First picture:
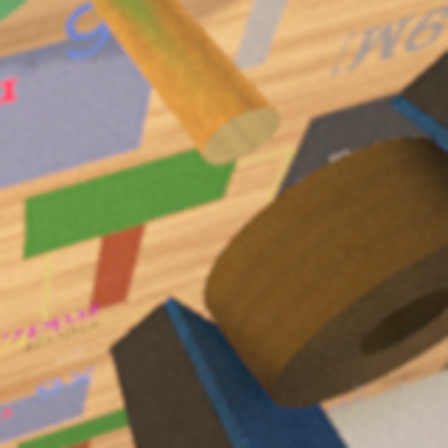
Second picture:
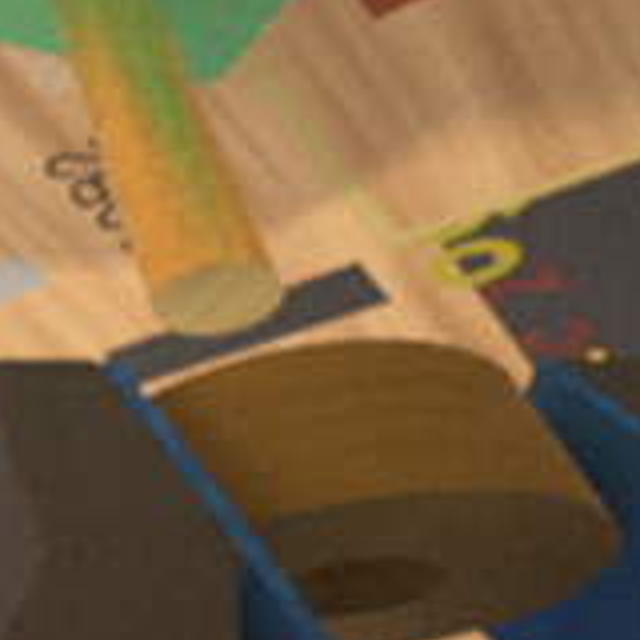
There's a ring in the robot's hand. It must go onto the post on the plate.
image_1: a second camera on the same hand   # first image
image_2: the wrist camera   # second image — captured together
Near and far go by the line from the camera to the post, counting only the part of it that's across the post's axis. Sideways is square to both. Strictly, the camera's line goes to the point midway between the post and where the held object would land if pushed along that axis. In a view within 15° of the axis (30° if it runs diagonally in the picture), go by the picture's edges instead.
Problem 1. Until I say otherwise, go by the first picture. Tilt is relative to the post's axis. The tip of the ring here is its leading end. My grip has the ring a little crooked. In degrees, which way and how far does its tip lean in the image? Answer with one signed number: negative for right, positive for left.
5°
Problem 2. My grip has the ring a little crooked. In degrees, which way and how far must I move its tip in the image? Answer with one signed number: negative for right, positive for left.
-5°
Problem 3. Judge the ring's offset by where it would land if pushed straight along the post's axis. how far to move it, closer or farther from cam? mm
farther, 1.0 mm
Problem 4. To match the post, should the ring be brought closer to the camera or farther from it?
Farther
